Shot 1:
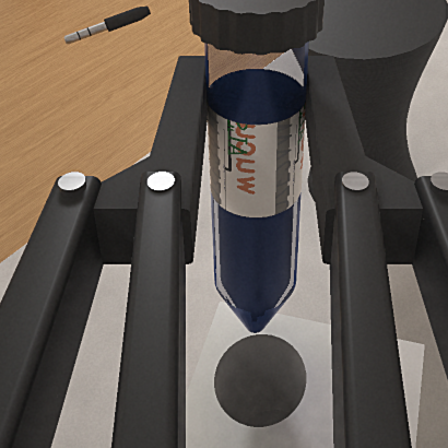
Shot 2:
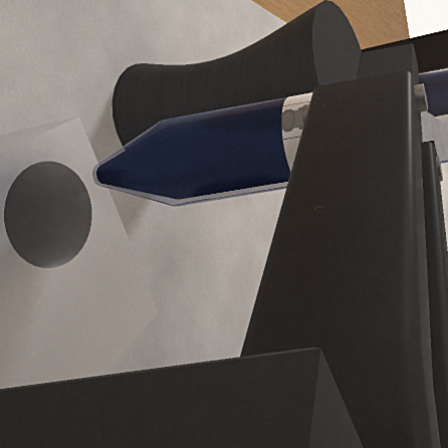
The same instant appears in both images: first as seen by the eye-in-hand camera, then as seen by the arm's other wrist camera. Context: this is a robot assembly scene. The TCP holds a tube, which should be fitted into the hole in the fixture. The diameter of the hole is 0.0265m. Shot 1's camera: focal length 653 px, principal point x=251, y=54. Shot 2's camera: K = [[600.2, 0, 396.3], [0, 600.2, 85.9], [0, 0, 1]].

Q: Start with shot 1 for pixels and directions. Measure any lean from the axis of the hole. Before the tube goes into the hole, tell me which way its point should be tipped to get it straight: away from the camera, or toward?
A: Away
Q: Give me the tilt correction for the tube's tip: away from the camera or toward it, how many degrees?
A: Away from the camera, 5°
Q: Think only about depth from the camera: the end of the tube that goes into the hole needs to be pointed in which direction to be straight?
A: Away from the camera
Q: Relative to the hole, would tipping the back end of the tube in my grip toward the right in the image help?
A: No
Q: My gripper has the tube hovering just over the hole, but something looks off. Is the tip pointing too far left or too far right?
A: Too far left.
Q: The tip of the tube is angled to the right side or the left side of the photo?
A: It is angled to the left side.
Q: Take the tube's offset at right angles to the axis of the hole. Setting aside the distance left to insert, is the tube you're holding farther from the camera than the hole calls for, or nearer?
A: Farther
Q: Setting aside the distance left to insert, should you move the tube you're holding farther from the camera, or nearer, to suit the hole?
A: Nearer
